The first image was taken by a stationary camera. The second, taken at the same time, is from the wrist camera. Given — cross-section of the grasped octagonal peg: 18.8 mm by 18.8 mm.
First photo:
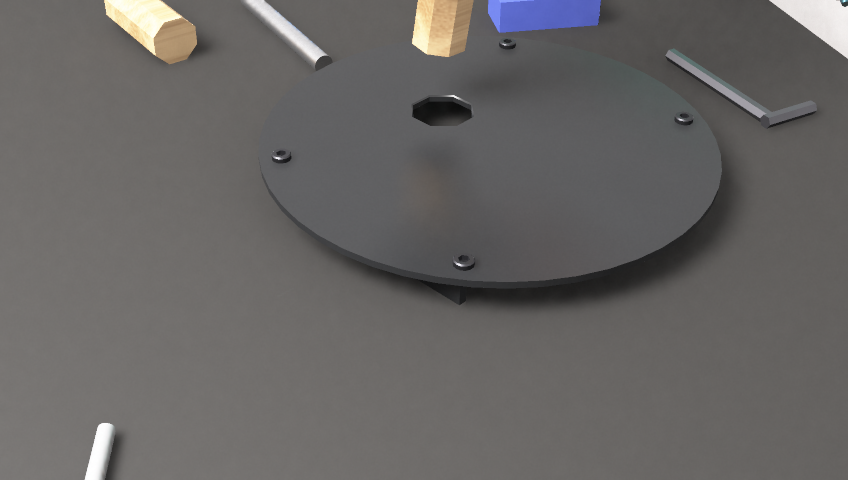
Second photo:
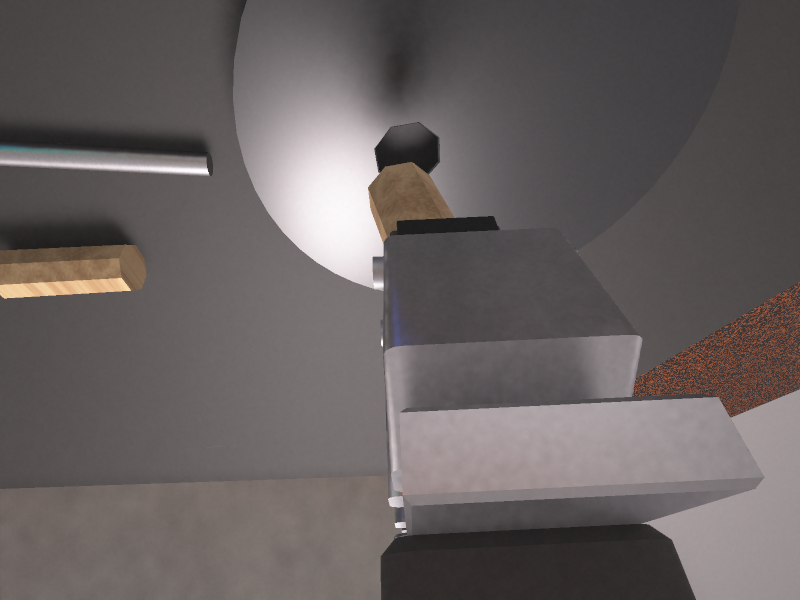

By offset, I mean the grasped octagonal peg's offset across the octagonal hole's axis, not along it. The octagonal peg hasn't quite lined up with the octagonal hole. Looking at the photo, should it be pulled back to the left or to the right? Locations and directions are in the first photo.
It should be pulled back to the right.

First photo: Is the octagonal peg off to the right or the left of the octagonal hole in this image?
The left

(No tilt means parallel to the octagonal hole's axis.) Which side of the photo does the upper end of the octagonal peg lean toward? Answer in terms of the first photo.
The right.

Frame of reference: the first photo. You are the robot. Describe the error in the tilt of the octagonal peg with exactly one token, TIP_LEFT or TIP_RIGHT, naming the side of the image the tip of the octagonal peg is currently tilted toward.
TIP_LEFT

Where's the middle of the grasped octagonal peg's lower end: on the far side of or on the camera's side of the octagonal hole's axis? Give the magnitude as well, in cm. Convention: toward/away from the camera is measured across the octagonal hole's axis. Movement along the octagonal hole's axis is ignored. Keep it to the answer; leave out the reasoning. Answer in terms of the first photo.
Far side, 0.65 cm

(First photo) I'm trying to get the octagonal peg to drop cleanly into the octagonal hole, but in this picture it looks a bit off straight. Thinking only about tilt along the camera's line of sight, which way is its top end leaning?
Toward the camera

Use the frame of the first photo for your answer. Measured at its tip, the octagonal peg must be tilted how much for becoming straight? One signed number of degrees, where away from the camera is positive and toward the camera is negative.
-5°
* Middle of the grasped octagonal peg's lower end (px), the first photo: (439, 41)
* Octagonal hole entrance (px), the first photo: (442, 110)
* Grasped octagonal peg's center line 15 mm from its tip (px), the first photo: (444, 4)
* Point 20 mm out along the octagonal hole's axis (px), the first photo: (443, 60)
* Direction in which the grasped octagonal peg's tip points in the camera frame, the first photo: [-0.12, 0.74, 0.67]
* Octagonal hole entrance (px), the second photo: (408, 155)
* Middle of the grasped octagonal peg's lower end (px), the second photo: (399, 192)
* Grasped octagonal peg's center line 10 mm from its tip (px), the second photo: (409, 212)
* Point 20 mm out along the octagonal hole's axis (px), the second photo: (417, 190)
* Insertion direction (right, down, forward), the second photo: [-0.13, -0.78, 0.61]
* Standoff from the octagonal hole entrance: 2.43 cm
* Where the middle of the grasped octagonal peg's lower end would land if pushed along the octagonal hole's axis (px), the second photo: (390, 149)
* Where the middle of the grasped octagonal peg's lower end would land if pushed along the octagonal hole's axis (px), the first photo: (437, 101)
